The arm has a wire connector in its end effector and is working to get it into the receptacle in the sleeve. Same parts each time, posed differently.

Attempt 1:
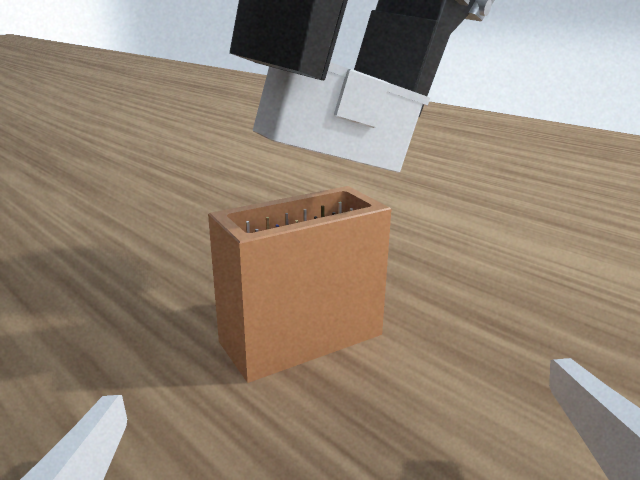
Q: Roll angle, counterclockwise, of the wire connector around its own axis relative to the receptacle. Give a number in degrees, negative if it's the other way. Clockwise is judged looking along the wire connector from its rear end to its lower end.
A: -4
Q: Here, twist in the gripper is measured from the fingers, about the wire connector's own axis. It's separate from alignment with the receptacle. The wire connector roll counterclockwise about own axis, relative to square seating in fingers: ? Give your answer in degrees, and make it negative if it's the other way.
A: -26
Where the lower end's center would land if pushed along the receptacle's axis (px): (327, 214)
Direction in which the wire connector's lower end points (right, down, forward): [-0.28, 0.93, 0.24]

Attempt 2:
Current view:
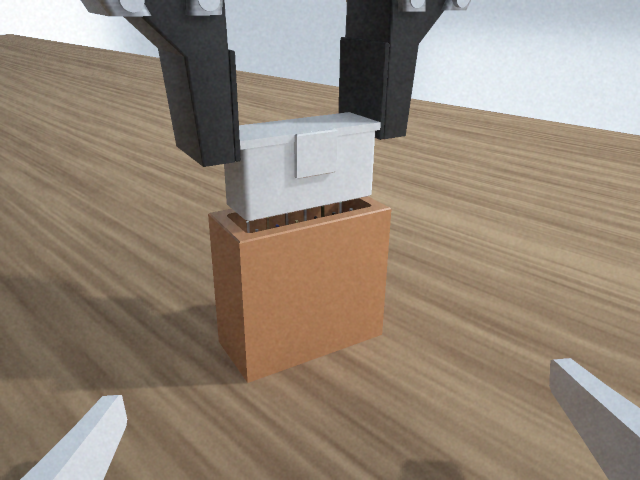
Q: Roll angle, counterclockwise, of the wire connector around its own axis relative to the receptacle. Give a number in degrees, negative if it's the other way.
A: 0
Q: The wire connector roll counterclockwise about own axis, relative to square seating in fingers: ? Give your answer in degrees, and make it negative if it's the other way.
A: 0
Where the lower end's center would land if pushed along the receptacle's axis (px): (300, 210)
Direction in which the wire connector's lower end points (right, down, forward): [0.00, 0.90, 0.43]

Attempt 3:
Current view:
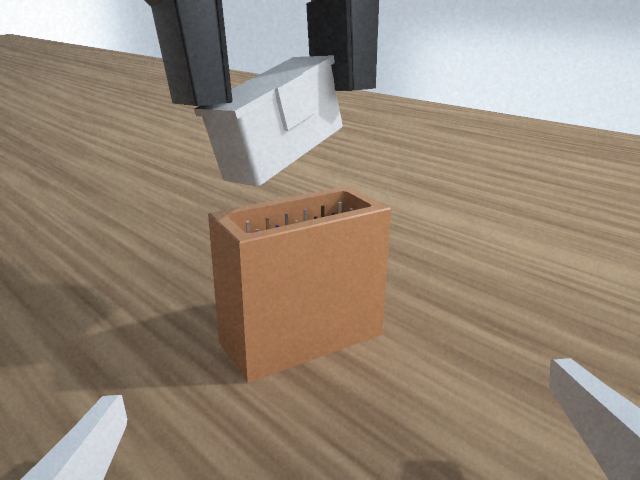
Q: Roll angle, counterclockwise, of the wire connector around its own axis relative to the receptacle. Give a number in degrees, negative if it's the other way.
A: 22
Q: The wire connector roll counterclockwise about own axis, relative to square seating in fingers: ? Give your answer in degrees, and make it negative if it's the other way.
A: 22
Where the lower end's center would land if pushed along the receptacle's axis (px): (286, 197)
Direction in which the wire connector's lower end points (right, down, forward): [0.21, 0.83, 0.52]

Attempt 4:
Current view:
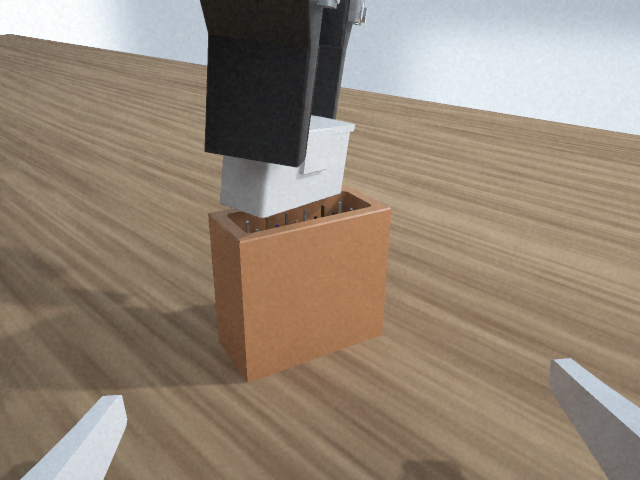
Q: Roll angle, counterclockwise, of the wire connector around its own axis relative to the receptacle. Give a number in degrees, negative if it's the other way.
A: 27
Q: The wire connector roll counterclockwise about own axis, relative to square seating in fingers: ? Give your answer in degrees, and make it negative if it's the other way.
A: -23
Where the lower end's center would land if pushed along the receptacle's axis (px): (285, 210)
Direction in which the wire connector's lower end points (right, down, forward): [-0.13, 0.93, 0.35]

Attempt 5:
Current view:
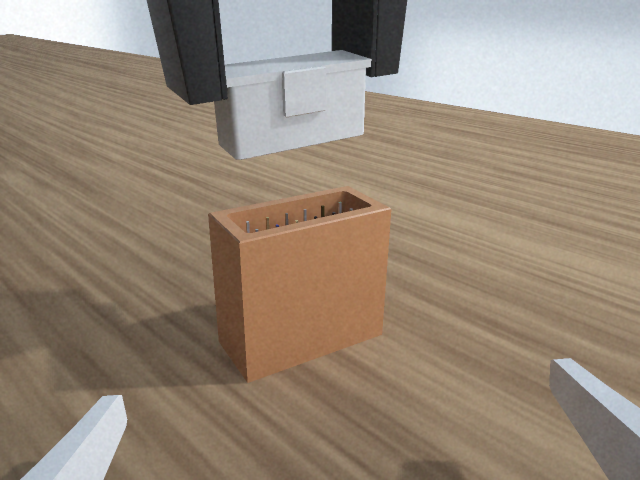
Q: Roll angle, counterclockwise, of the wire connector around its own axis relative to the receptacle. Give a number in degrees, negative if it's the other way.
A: -2
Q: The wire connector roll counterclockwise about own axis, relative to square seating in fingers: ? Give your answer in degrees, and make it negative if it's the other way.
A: 0
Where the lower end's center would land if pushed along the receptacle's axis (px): (293, 200)
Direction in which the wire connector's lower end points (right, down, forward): [0.02, 0.86, 0.50]

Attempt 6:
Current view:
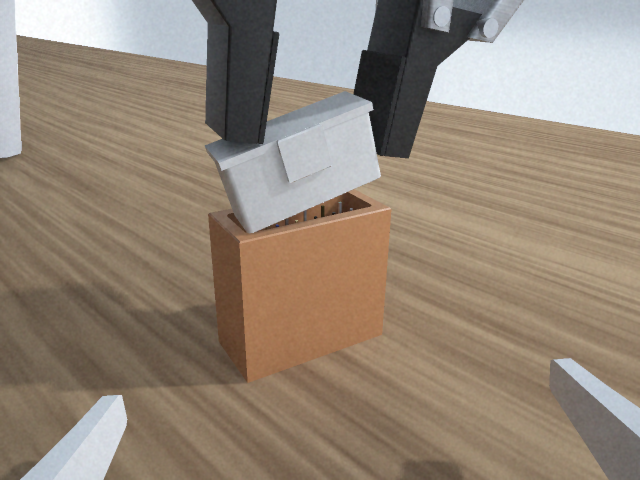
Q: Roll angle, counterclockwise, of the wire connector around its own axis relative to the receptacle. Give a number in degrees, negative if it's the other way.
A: -7
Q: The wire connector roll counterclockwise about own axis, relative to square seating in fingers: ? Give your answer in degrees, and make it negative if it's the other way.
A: 1
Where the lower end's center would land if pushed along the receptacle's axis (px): (307, 214)
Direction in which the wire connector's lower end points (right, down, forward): [0.24, 0.82, 0.52]

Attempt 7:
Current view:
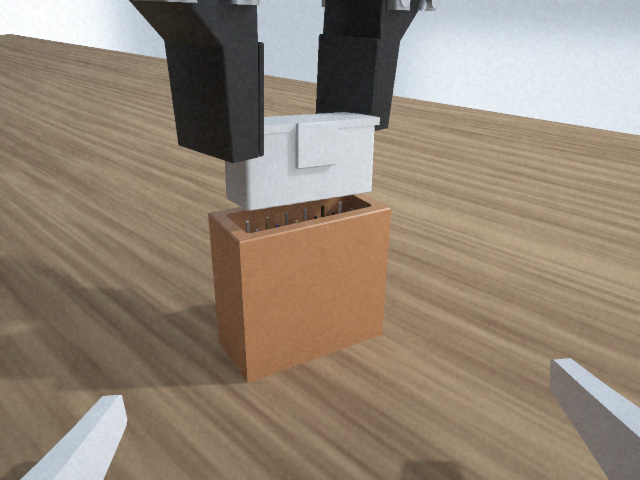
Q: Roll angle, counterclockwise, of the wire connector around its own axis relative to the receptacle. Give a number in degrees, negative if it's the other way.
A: 1
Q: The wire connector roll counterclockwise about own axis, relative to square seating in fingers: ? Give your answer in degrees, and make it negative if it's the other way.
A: -16
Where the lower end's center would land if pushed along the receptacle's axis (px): (301, 210)
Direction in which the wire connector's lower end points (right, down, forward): [-0.01, 0.94, 0.34]

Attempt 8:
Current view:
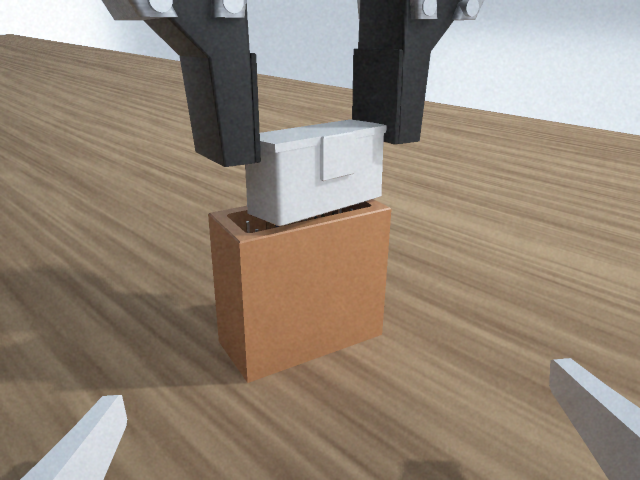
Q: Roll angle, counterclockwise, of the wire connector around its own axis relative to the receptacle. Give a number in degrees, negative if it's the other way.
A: 12
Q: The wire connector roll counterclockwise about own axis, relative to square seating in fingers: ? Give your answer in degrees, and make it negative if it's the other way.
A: 11
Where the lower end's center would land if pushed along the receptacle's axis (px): (317, 209)
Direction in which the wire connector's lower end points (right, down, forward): [0.01, 0.93, 0.36]
